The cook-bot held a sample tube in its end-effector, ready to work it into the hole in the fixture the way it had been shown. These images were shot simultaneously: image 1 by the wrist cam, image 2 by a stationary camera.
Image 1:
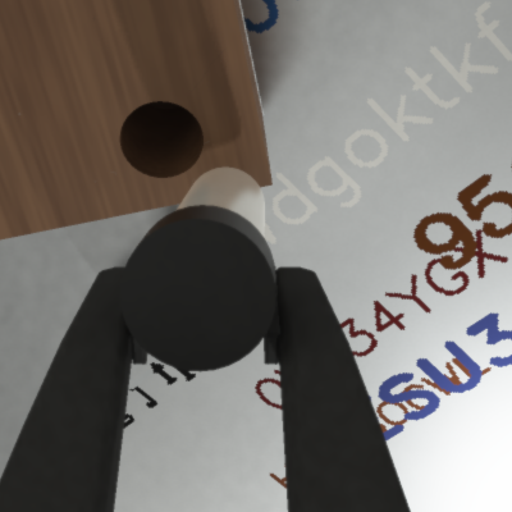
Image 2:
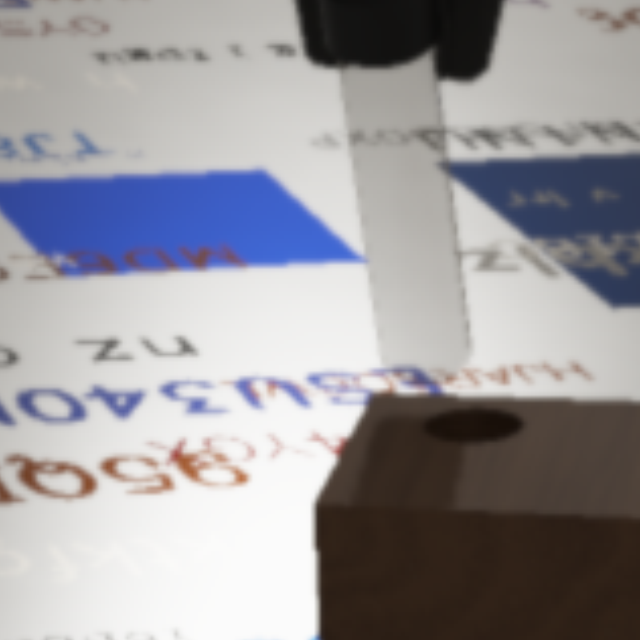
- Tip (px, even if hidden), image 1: x=225, y=205
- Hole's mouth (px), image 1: x=161, y=140
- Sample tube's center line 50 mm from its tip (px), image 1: x=209, y=257
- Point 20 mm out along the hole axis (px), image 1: x=158, y=192
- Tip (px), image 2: x=426, y=357
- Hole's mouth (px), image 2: x=473, y=425
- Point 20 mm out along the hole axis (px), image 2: x=469, y=299
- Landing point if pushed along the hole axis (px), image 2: x=428, y=395
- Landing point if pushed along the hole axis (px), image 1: x=225, y=190

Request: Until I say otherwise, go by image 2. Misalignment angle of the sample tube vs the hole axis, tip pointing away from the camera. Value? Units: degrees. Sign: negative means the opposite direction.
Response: 21

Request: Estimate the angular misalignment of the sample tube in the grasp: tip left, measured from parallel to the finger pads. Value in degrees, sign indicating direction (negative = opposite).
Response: 2

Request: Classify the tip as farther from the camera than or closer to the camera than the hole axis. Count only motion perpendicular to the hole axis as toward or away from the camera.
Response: Farther

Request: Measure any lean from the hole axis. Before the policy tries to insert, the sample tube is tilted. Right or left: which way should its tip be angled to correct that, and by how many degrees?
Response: Left, 4 degrees

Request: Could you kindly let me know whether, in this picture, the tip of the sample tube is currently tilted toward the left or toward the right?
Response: The tip is tilted toward the right.
